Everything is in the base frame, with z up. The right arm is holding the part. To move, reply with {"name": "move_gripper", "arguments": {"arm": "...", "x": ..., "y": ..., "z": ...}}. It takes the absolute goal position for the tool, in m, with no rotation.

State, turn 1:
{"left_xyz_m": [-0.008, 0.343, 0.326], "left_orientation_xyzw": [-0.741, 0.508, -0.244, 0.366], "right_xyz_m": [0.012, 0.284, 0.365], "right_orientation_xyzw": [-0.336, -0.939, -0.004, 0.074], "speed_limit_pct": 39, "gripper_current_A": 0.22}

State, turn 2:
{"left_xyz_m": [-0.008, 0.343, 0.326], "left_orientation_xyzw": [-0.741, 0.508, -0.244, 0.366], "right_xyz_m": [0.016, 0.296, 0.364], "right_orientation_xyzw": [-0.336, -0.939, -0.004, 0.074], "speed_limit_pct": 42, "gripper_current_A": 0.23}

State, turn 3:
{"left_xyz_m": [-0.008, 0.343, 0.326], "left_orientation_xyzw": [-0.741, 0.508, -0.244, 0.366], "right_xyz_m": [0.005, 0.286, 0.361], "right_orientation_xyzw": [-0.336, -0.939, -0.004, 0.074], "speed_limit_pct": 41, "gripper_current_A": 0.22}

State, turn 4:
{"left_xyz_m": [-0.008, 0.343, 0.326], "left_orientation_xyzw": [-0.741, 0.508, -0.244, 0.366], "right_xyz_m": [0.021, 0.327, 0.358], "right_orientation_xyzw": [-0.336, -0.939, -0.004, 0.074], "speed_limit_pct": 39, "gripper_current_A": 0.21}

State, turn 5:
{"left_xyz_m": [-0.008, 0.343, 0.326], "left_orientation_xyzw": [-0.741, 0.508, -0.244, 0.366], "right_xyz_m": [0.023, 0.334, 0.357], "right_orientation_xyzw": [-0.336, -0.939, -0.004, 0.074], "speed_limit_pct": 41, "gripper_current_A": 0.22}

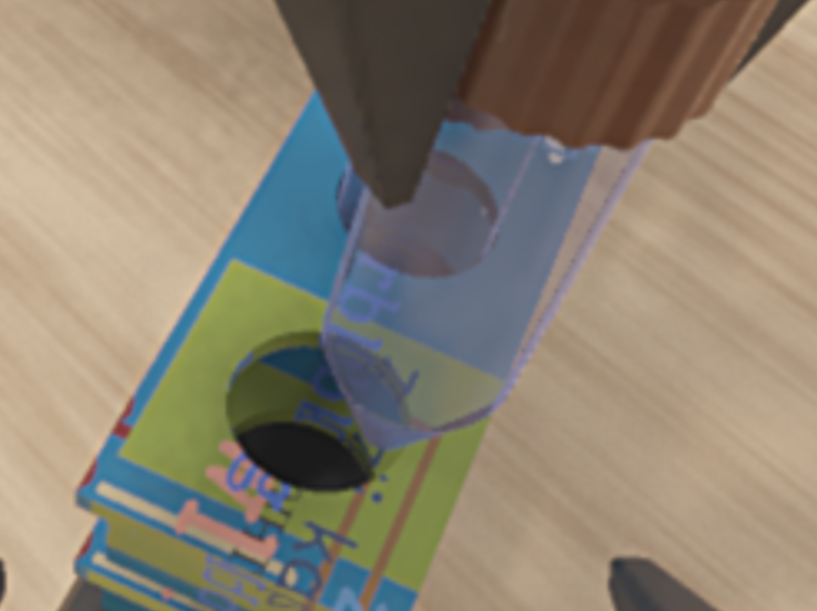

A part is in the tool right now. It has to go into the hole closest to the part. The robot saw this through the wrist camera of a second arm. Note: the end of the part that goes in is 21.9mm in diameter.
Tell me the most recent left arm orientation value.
[-0.741, 0.508, -0.244, 0.366]
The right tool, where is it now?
[0.023, 0.334, 0.357]
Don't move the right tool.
{"name": "move_gripper", "arguments": {"arm": "right", "x": 0.023, "y": 0.334, "z": 0.357}}
